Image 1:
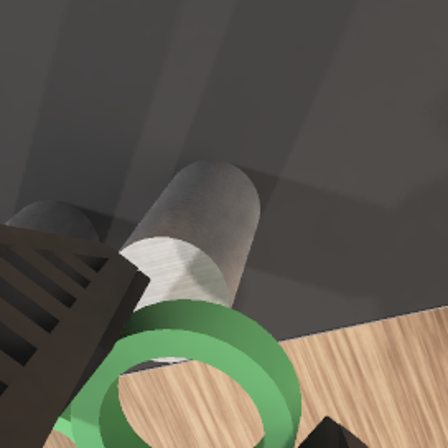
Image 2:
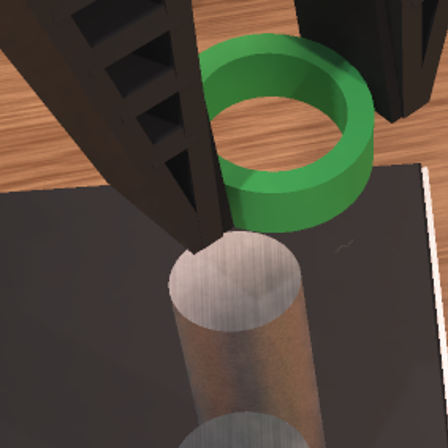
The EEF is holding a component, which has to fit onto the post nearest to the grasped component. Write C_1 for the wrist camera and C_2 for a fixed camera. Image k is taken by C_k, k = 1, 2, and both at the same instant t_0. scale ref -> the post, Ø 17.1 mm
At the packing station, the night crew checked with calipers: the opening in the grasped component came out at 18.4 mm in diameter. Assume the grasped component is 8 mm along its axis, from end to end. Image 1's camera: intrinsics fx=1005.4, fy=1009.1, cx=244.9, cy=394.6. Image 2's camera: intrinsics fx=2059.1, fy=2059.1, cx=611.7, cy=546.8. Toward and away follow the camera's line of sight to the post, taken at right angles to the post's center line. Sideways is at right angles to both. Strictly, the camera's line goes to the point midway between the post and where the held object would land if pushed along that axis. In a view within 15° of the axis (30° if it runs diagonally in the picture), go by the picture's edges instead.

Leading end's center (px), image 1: [195, 397]
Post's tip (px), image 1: [164, 301]
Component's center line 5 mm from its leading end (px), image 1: [186, 419]
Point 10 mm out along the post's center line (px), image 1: [151, 327]
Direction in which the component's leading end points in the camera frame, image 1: [0.16, -0.48, 0.86]
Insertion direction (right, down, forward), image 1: [0.09, -0.40, 0.91]
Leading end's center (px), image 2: [272, 153]
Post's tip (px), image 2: [235, 280]
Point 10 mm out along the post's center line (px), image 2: [225, 228]
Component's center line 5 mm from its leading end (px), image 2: [271, 127]
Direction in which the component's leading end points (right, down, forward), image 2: [-0.12, 0.48, 0.87]
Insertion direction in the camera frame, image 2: [-0.03, 0.55, 0.84]
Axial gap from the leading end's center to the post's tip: 17.7 mm
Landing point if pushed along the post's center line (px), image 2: [287, 249]
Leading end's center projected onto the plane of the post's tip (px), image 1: [213, 342]
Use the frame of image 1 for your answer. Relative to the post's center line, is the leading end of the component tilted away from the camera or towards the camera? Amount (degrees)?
Towards, 6°
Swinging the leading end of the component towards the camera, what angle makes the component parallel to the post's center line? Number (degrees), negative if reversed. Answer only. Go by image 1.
-6
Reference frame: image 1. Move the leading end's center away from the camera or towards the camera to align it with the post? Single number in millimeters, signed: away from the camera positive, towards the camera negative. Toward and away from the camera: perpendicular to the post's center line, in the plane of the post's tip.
-2.6
